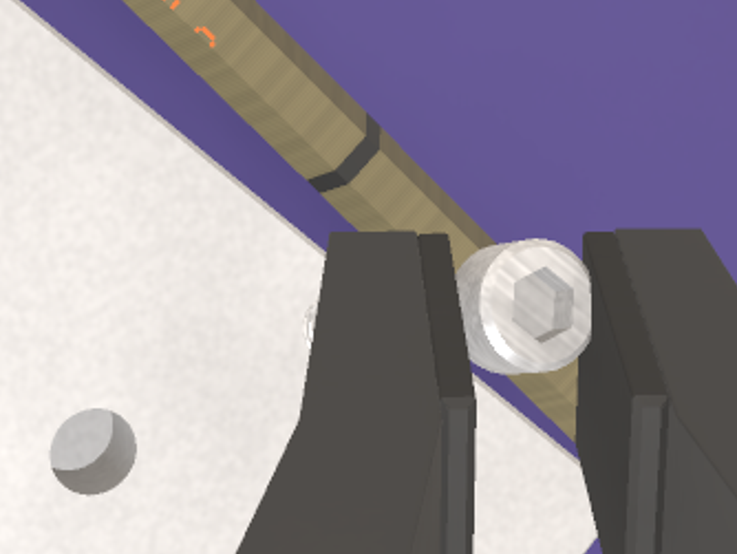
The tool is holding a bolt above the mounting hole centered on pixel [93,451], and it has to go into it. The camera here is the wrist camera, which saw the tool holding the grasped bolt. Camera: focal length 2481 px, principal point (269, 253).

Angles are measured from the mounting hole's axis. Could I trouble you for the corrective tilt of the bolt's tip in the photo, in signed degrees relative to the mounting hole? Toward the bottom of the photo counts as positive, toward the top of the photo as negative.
-16°

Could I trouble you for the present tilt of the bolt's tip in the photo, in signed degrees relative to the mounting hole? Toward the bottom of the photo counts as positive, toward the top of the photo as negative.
+16°

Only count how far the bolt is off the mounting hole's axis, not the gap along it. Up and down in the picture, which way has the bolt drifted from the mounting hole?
Up

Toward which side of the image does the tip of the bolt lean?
Left

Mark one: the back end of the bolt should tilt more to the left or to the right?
left

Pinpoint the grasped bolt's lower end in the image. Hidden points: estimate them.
(334, 328)

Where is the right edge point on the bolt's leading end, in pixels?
(365, 325)

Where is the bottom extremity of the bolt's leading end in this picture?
(337, 363)

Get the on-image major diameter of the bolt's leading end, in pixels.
70 px

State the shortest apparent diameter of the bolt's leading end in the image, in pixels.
63 px

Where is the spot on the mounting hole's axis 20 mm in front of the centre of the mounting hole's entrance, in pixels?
(175, 538)

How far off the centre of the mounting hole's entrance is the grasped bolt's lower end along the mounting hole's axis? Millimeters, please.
9.3 mm

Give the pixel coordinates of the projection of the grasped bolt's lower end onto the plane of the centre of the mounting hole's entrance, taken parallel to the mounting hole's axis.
(288, 298)

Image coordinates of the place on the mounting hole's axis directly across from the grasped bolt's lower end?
(129, 489)

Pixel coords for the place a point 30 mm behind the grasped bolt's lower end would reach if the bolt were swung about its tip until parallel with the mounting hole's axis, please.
(517, 448)
